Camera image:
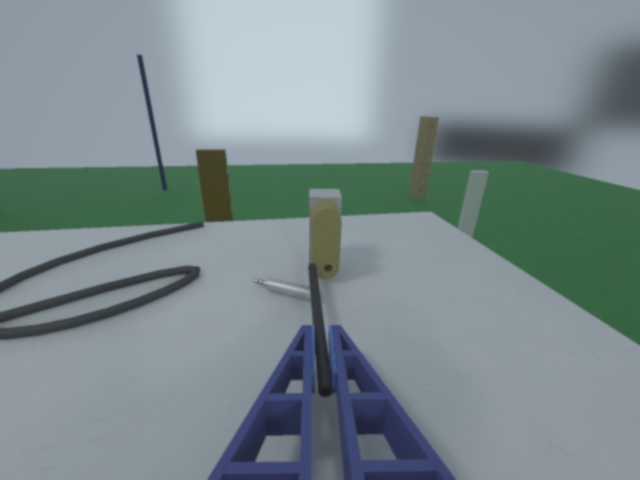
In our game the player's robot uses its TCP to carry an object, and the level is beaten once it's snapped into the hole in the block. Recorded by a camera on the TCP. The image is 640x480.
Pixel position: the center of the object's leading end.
(312, 266)
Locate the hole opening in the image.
(328, 268)
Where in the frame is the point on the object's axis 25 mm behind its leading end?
(314, 283)
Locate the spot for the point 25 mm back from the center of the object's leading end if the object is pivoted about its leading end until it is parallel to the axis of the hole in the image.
(312, 284)
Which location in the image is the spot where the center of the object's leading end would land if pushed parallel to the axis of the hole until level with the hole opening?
(312, 266)
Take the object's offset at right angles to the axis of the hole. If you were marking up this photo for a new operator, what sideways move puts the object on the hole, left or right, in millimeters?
Right, 12.1 mm
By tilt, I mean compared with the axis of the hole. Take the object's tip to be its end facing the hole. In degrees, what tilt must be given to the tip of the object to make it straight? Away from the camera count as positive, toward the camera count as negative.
-3°
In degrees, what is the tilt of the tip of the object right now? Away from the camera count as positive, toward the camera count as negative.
+3°
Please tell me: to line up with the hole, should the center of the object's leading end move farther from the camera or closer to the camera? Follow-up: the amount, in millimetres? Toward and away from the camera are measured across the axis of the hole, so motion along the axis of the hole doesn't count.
2.6 mm farther
